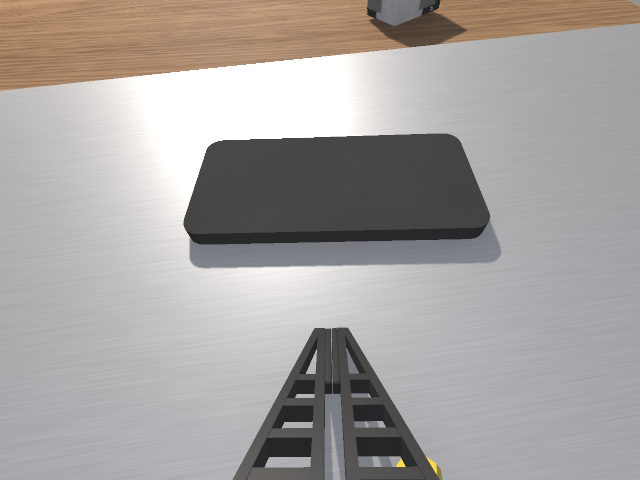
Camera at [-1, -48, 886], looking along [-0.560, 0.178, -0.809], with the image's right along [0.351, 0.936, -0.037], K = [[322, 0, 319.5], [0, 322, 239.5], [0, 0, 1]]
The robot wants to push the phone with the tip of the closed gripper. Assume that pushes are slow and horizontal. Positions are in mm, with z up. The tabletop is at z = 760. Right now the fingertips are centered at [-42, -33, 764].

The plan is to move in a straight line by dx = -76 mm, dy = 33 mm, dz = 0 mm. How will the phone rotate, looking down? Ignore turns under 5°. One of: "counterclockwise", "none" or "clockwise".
none

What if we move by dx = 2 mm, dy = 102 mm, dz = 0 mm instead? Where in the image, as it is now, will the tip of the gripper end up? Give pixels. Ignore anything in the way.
[547, 254]
